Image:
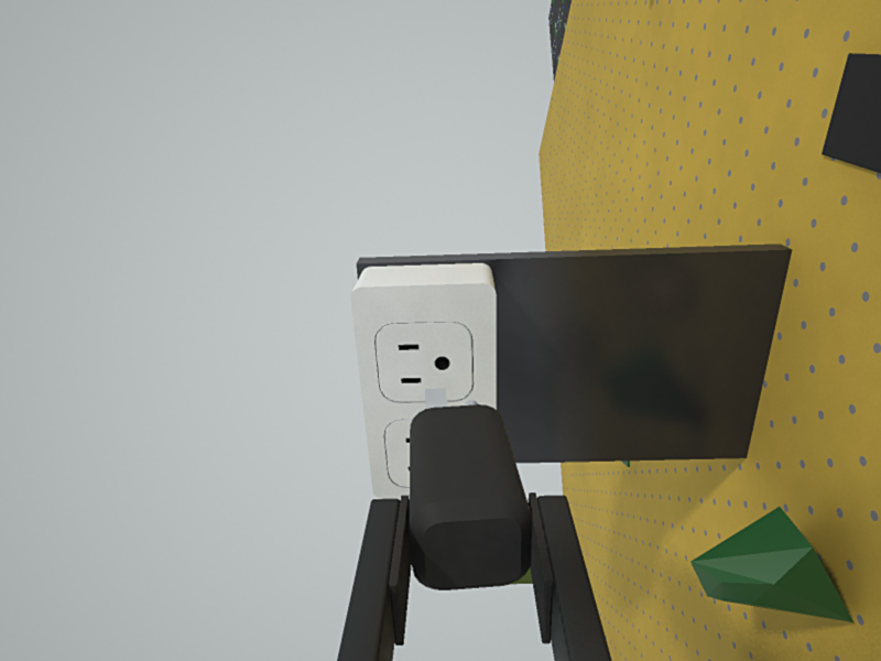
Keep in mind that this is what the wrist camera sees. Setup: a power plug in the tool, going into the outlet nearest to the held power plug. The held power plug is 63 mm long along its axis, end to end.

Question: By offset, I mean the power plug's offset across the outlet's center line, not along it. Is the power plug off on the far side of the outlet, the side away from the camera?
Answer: Yes

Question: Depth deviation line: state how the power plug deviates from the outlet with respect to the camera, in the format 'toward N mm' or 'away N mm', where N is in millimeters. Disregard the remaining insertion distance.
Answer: away 5.4 mm

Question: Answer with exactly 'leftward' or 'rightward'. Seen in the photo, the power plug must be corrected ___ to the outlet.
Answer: leftward

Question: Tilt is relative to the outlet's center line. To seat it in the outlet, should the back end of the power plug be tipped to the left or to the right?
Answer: left

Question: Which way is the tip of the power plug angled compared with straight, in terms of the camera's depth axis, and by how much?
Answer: Away from the camera, 3°
